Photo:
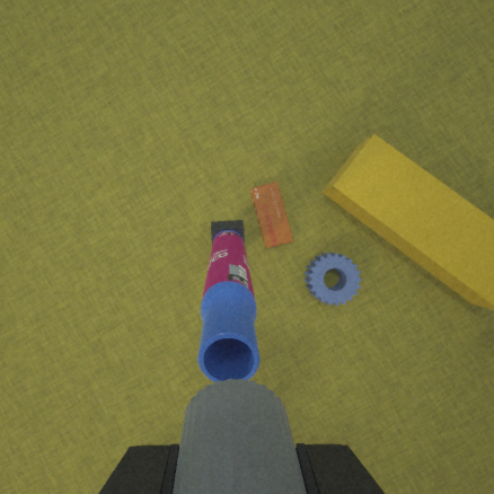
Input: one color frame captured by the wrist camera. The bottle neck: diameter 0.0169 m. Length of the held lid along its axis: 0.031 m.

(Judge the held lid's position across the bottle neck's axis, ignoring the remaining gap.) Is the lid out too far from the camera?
Yes

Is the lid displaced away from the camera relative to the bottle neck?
Yes

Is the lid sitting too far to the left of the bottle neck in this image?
No

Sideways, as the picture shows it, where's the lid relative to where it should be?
Too far right

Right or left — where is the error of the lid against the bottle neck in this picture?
Right

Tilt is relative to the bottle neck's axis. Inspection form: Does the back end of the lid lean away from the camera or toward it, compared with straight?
The back end leans 2° away from the camera.
